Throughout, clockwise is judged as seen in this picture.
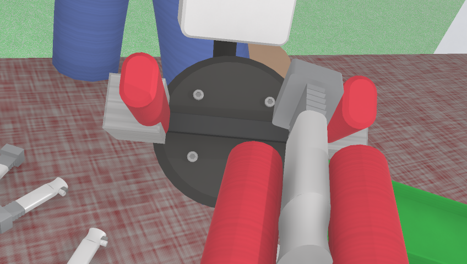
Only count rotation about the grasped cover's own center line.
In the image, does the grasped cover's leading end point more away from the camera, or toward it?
Away
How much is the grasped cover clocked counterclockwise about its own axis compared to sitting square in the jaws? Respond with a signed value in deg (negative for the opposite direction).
-19
